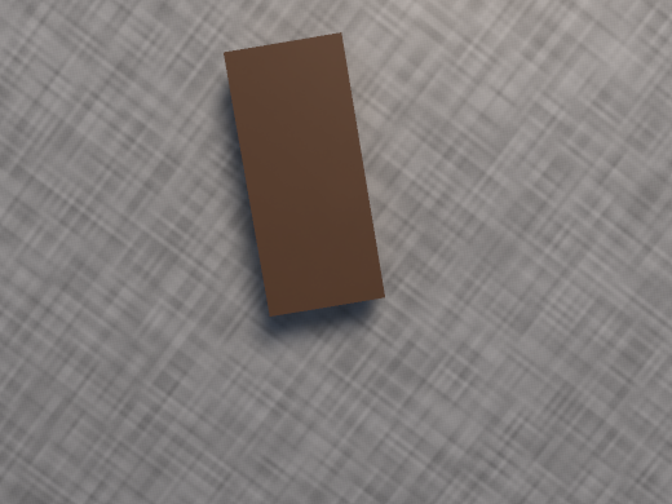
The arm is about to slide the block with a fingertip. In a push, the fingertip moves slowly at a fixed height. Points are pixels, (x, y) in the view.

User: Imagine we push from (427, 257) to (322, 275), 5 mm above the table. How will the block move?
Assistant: It slides, and turns clockwise by about 25° (seen from above).
